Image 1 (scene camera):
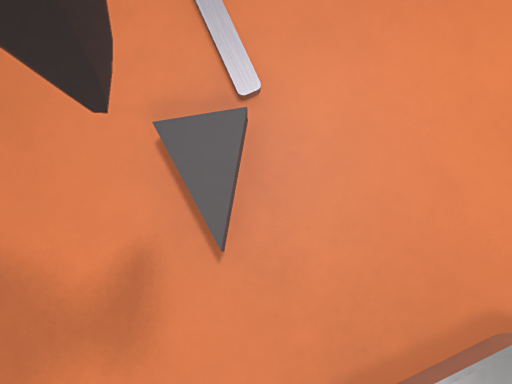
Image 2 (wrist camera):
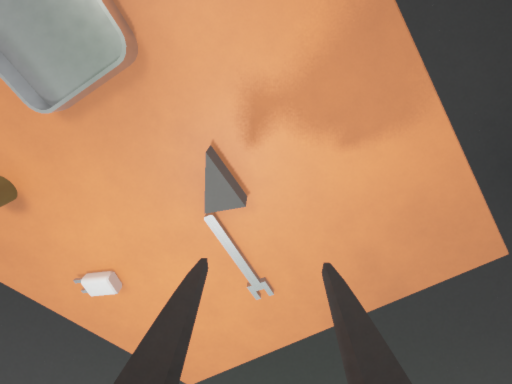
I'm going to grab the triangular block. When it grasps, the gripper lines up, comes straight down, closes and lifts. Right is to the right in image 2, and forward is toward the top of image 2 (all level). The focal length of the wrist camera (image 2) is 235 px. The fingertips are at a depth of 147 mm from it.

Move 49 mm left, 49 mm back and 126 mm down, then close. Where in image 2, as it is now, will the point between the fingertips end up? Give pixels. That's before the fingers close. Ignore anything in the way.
(223, 215)

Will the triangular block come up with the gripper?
No

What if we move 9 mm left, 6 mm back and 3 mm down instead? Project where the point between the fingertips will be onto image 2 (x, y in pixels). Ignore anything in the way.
(251, 268)

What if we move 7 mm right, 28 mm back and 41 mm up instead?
(277, 361)

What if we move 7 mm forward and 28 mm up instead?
(264, 295)

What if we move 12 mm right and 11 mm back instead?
(282, 278)

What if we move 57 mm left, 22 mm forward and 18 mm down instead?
(178, 218)

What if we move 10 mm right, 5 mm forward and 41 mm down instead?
(277, 221)

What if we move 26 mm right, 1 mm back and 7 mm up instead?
(307, 276)

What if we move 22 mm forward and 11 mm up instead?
(265, 250)
